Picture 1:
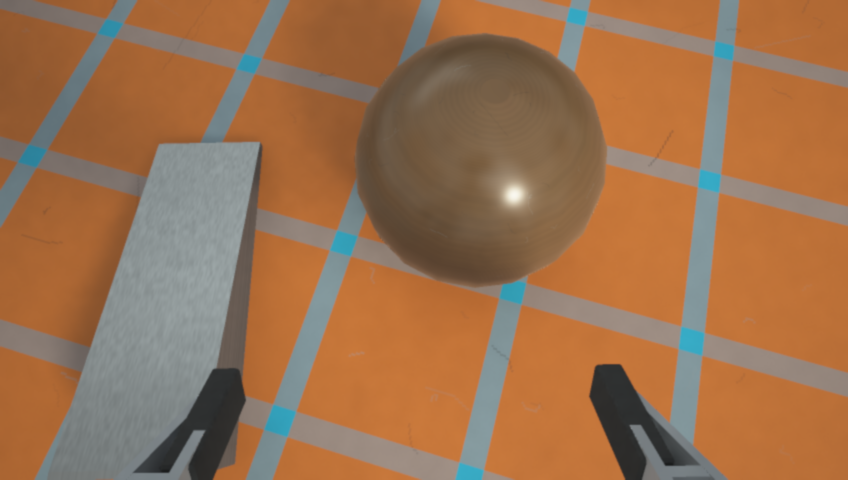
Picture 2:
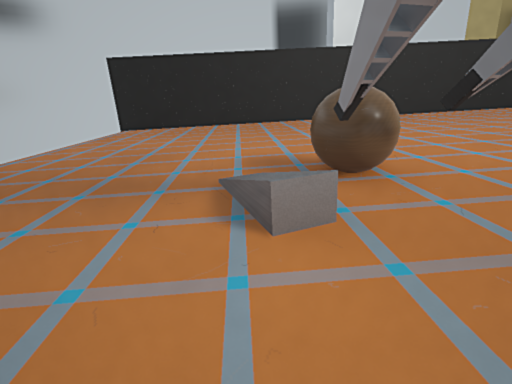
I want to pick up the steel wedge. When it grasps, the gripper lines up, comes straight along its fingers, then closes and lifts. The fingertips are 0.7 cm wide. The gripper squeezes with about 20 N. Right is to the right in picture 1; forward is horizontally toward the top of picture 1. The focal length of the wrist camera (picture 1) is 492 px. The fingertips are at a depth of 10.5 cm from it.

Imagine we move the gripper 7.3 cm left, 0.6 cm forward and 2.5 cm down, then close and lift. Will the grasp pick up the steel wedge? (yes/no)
no
